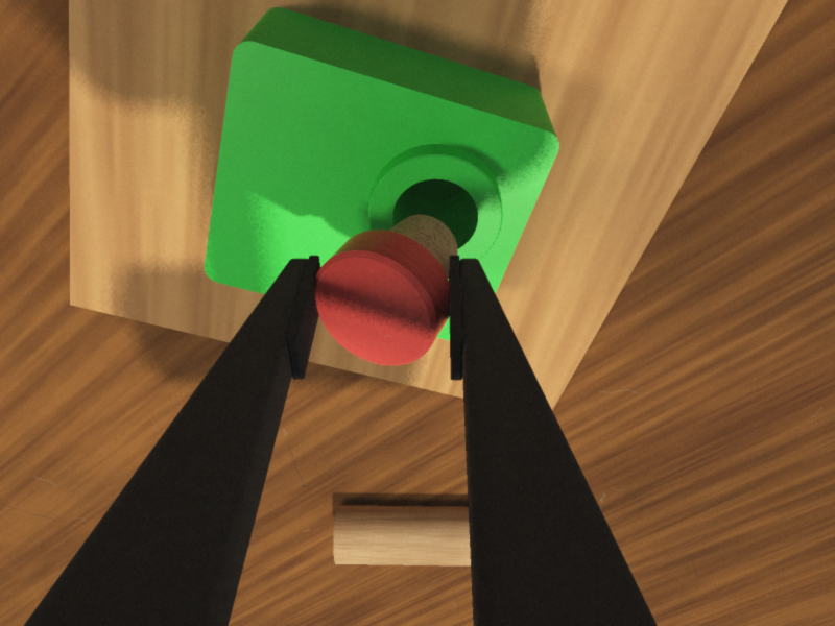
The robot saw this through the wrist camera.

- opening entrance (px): (435, 218)
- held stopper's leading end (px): (425, 245)
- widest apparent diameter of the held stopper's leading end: 68 px
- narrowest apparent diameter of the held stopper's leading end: 55 px
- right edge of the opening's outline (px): (478, 219)
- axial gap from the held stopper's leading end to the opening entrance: 4 mm
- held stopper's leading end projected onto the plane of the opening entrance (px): (425, 237)
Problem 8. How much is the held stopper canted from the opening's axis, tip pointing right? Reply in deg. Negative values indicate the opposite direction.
21
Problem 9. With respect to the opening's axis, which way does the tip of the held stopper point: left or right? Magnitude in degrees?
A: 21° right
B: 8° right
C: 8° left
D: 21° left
A
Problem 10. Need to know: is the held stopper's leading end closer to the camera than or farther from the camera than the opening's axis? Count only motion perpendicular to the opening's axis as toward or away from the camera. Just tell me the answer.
farther
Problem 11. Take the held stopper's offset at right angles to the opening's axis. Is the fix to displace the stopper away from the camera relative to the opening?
No
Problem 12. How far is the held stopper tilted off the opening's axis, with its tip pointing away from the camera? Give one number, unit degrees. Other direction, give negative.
1
